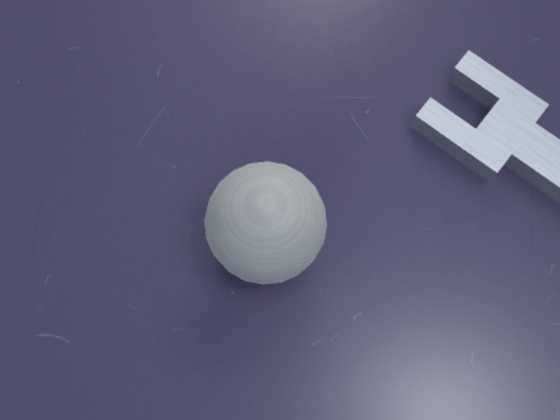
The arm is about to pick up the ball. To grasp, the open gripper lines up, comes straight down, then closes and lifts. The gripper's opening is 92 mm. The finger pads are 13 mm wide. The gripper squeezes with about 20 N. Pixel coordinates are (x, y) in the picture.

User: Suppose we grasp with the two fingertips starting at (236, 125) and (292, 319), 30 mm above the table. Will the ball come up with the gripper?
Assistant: Yes
